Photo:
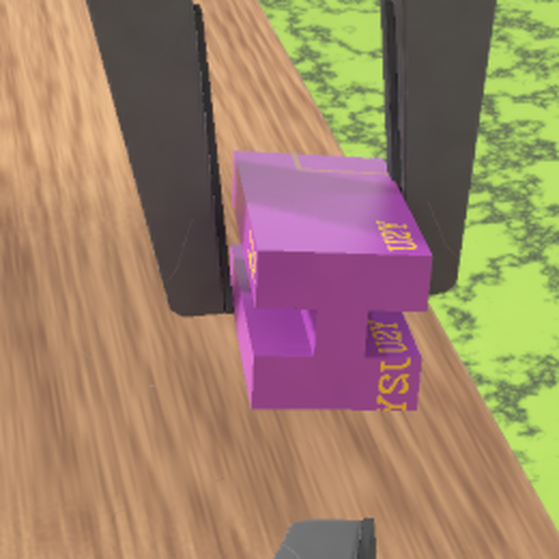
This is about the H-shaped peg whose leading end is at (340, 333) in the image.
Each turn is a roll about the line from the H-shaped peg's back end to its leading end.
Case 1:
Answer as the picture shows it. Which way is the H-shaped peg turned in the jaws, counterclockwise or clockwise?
Clockwise
